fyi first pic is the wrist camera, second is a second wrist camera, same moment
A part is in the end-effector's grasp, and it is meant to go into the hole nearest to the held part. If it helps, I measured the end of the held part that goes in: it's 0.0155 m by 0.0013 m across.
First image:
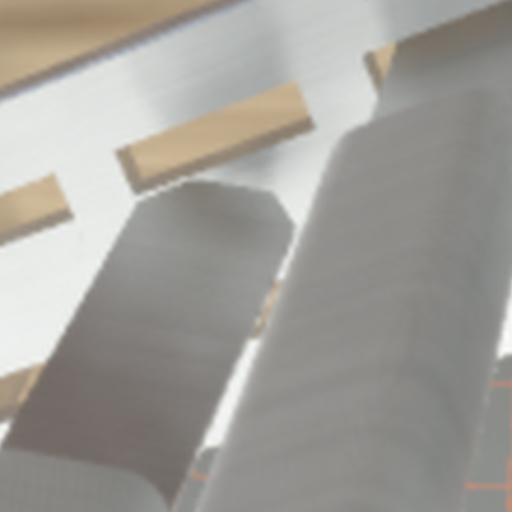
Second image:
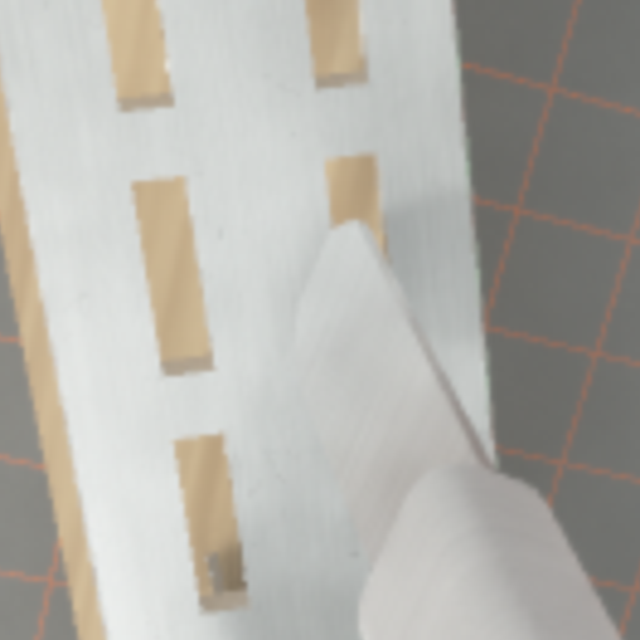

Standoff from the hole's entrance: 1.3 mm
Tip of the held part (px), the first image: (232, 187)
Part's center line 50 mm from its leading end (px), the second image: (408, 471)
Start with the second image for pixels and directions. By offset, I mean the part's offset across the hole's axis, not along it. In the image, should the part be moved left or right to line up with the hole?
Right
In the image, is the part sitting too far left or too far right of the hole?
Left
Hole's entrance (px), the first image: (213, 140)
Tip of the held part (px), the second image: (316, 269)
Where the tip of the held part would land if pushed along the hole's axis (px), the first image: (234, 182)
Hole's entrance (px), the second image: (362, 254)
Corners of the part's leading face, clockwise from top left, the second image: (329, 230), (335, 232), (303, 307), (297, 305)
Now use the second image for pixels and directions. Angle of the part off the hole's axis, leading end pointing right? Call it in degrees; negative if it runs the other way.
-2
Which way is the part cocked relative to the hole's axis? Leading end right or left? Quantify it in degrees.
Left, 2 degrees
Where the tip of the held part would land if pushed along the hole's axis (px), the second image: (315, 264)
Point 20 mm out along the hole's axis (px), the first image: (173, 227)
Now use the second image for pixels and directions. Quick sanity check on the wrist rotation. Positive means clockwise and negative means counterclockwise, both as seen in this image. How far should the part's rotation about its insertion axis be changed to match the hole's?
-30°
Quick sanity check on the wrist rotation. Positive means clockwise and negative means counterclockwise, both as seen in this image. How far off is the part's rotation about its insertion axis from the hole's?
30°
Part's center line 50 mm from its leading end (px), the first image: (117, 415)
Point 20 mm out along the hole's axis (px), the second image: (390, 327)
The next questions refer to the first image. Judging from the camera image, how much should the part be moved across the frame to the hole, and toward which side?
3.6 mm toward the left
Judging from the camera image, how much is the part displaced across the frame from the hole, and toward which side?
3.6 mm toward the right
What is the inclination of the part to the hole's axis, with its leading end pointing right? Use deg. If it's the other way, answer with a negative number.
1
